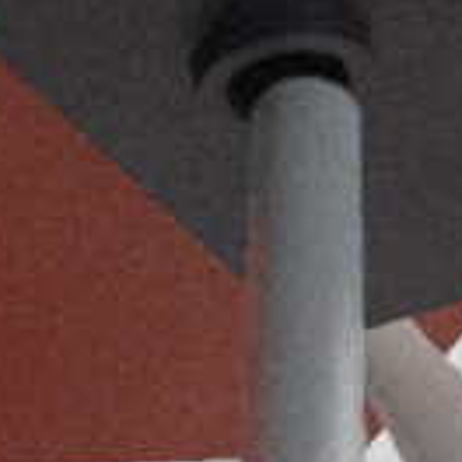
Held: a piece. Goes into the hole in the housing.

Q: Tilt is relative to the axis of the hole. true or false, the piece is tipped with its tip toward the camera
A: false

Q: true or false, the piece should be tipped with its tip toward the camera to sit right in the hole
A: true

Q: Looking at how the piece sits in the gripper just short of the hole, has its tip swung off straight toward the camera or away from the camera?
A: Its tip has swung 18° away from the camera.

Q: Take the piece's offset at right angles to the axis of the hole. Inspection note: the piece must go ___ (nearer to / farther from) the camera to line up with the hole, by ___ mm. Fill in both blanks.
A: Nearer to, 2.3 mm

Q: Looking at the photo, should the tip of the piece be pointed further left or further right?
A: It should be pointed further left.

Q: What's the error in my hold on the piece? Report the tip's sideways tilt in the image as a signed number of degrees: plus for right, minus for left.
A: 8°

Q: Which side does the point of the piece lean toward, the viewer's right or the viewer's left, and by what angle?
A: The viewer's right, 8°

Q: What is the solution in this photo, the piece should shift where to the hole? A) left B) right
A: A
